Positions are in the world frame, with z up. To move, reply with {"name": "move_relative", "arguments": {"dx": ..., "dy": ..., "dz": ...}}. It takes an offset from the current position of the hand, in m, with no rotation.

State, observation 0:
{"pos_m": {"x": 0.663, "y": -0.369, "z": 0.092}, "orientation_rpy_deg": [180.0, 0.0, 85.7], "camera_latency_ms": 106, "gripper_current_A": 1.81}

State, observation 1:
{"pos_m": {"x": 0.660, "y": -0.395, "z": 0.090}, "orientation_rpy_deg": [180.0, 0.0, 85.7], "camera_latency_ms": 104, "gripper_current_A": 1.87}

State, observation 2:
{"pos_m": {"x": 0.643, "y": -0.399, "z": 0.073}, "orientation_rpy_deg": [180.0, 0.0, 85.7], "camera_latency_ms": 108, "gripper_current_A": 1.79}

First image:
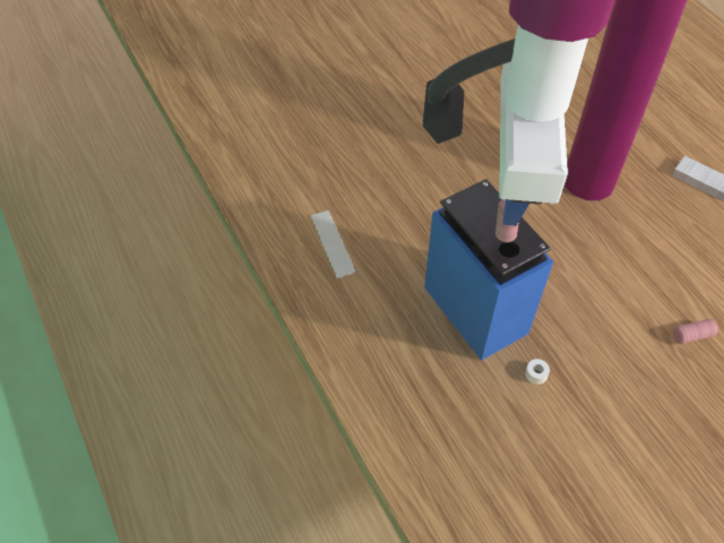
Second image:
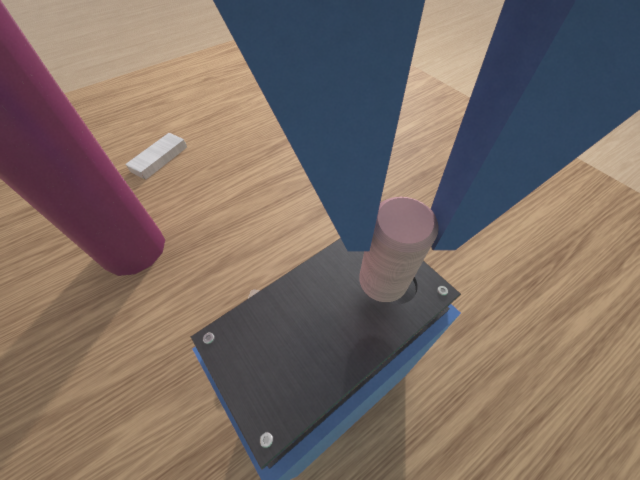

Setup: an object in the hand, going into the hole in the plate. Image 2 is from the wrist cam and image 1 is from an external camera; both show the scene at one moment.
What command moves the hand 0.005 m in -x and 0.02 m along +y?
{"name": "move_relative", "arguments": {"dx": -0.005, "dy": 0.020, "dz": 0.000}}
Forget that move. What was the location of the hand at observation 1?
{"x": 0.660, "y": -0.395, "z": 0.090}
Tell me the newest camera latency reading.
108 ms
